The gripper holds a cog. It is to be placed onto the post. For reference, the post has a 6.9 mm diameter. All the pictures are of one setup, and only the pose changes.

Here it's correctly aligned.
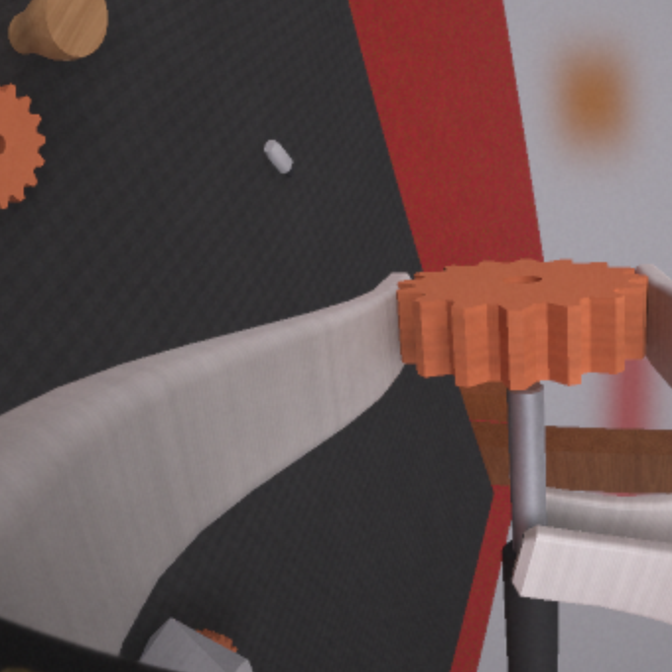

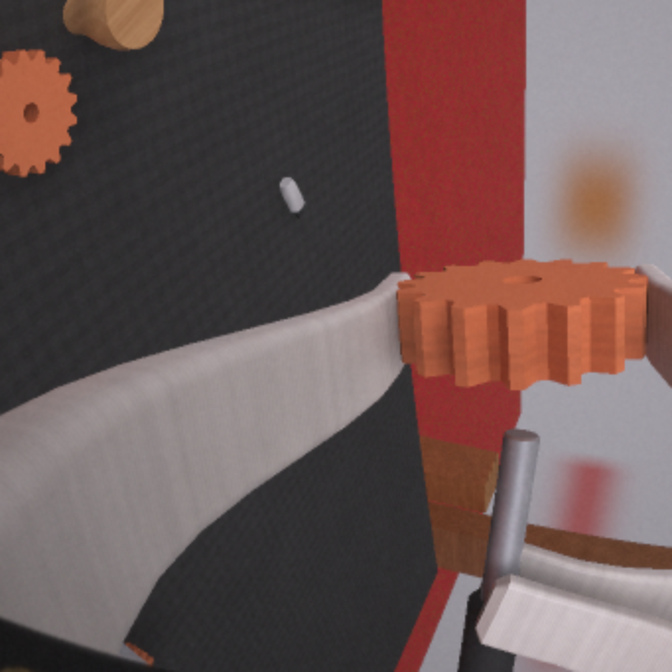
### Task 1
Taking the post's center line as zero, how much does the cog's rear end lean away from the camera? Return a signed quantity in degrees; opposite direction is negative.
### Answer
-9
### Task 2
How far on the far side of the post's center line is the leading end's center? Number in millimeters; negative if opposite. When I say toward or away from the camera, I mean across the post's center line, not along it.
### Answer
-1
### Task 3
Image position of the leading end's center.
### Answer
(523, 346)
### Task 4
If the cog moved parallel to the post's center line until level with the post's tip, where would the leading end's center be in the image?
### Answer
(511, 434)

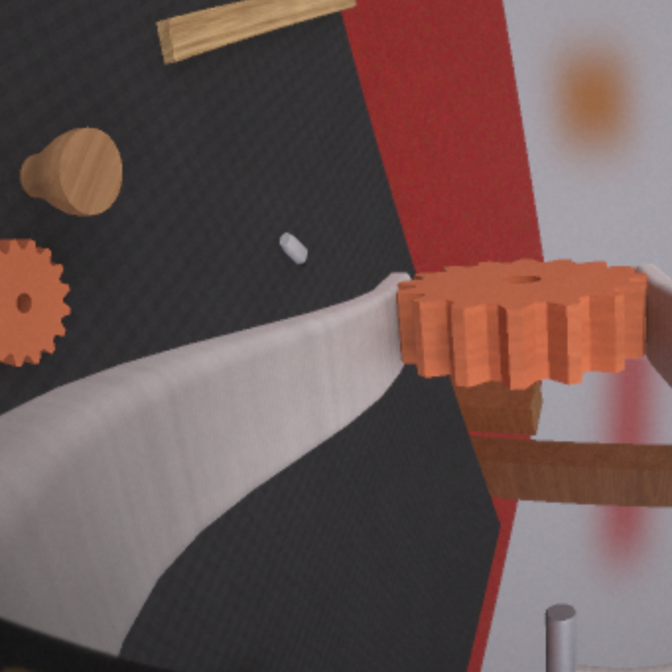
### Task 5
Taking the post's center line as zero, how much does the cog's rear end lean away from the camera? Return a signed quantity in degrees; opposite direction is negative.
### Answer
0
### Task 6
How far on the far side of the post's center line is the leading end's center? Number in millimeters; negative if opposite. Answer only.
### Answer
0
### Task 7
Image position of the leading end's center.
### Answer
(524, 345)
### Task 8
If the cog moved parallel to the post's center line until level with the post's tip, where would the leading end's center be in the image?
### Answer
(532, 614)

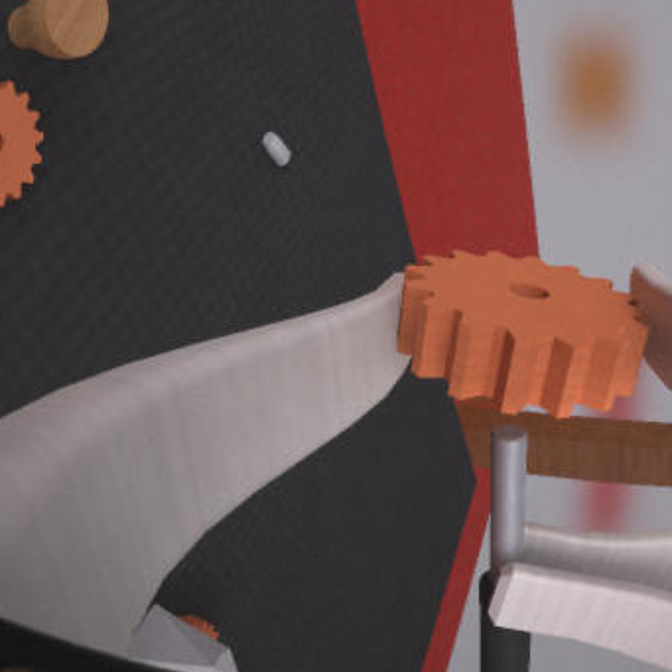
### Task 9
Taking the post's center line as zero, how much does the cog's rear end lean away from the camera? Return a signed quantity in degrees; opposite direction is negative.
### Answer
-6
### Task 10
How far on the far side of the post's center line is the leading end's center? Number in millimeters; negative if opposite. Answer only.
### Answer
0
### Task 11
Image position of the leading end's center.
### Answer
(516, 353)
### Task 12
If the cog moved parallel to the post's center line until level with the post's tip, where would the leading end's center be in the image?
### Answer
(515, 431)

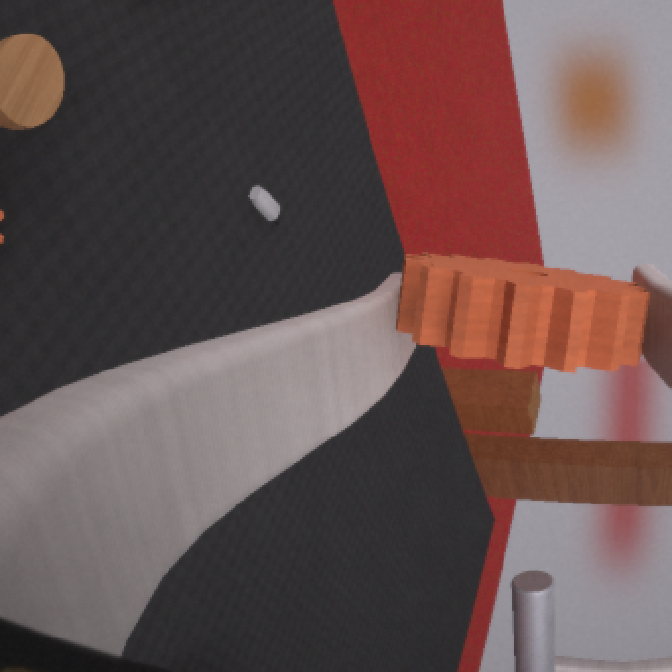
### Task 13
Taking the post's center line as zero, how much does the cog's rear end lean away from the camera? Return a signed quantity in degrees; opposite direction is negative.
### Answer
5
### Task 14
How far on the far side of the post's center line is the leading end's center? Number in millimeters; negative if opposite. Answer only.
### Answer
26
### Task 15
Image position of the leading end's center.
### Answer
(518, 339)
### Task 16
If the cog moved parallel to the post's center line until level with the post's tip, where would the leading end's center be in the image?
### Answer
(524, 503)
